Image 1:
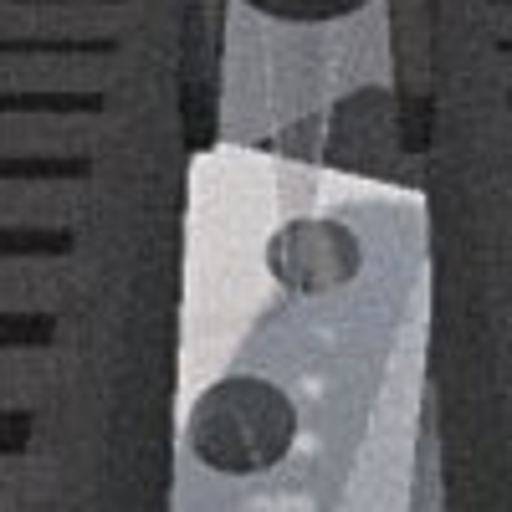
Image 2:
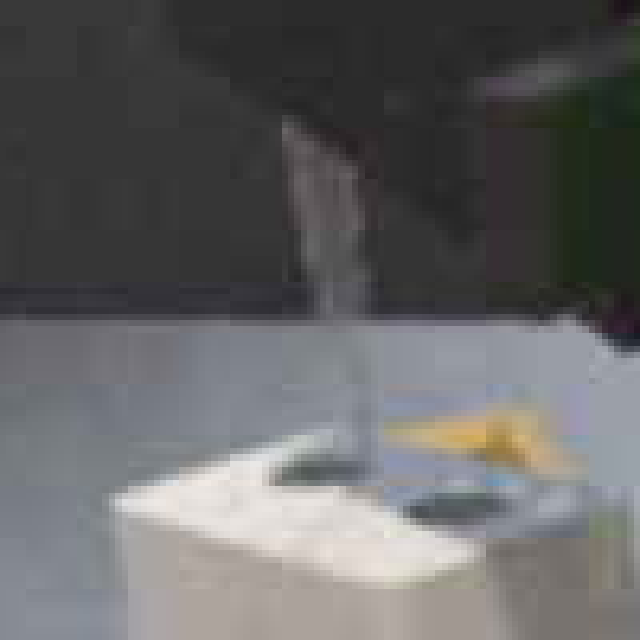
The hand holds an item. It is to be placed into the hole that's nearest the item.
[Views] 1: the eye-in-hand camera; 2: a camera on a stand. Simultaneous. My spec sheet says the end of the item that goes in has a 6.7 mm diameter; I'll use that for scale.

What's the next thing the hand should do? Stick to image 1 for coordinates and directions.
Move the item 1.8 mm right and 6.0 mm farther from the camera. Then push it straight in.
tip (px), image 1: (292, 298)
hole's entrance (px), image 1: (313, 254)
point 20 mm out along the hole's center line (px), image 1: (317, 102)
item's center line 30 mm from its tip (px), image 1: (302, 48)
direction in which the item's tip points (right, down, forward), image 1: [-0.03, 0.81, 0.59]
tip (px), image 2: (363, 472)
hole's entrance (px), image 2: (320, 473)
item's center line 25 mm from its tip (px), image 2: (324, 182)
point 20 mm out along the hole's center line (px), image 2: (290, 246)
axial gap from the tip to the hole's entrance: 1.0 mm
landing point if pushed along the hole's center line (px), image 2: (365, 484)
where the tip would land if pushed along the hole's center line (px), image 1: (292, 305)
